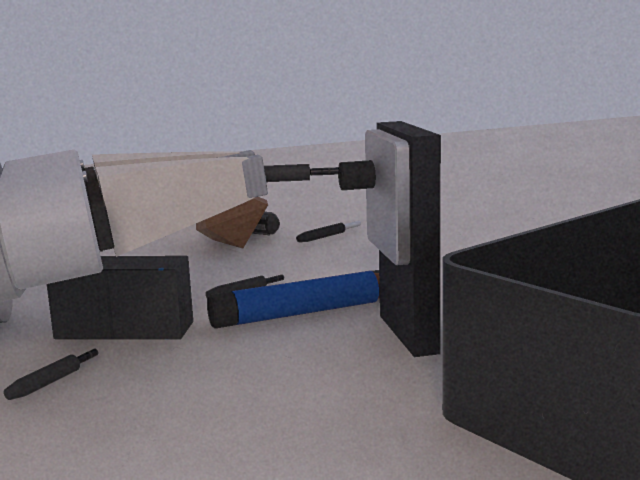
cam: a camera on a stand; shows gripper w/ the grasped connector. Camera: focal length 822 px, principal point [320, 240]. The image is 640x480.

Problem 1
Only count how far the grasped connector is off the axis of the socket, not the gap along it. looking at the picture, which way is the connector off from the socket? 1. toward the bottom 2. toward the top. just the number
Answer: 2

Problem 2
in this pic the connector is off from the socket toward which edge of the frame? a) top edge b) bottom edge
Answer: a

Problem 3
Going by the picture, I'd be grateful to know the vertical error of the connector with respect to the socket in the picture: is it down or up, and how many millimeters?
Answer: Up, 2.7 mm

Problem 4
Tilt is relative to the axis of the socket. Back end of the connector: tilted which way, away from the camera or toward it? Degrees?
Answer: Away from the camera, 7°

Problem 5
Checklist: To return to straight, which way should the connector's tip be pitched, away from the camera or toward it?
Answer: The tip should be pitched 7° away from the camera.

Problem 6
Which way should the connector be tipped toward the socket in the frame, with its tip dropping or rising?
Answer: rising

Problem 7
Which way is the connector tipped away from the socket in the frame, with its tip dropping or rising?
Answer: dropping
